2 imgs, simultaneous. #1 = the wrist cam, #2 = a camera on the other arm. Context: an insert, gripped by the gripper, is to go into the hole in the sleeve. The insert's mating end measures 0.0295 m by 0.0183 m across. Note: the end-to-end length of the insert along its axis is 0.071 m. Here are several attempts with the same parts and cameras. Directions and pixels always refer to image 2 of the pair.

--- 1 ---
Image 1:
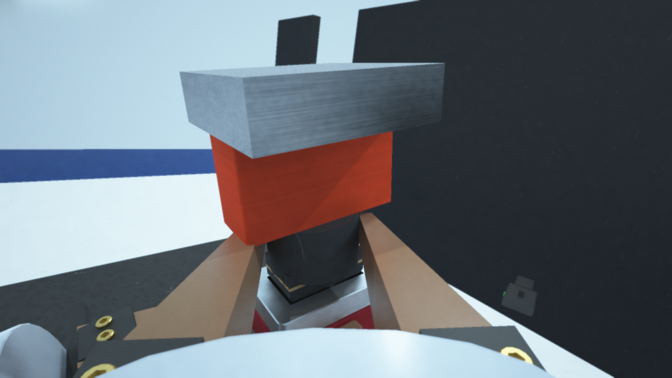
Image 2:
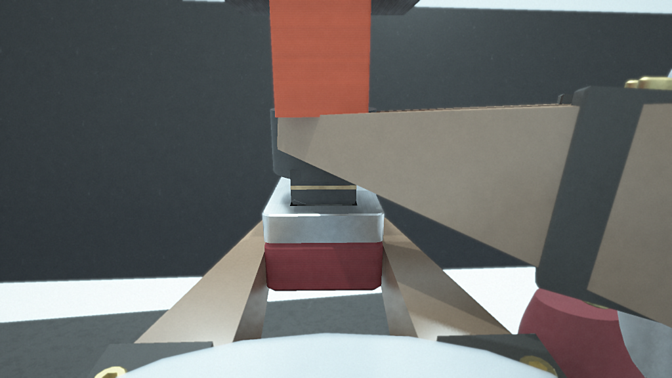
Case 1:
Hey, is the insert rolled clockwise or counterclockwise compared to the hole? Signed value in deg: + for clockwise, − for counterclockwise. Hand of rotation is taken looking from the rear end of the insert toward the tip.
0
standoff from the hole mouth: 0.3 mm

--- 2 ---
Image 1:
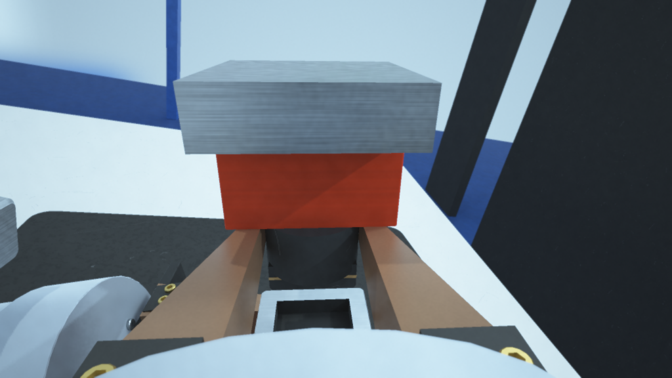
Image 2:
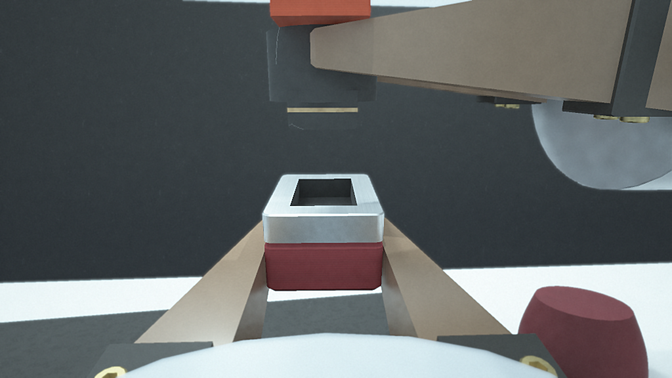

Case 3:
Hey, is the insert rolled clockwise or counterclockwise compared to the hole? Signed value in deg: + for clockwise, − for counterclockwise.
0
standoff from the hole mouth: 21.2 mm
